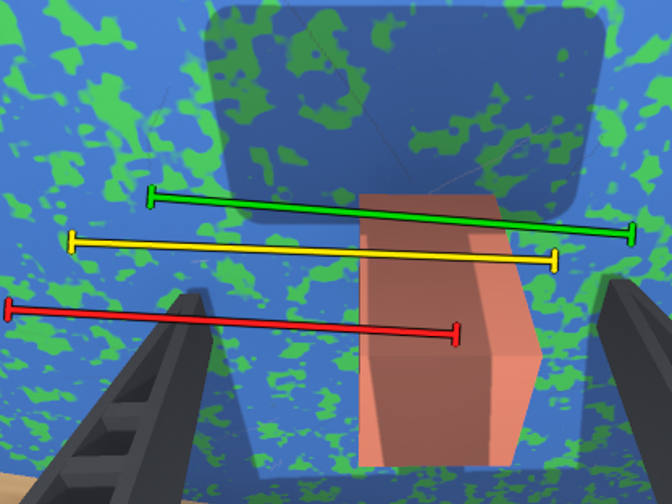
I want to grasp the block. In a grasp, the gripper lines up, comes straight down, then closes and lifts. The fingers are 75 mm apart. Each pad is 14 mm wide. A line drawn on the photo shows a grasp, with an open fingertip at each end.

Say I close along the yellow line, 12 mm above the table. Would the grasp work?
Yes
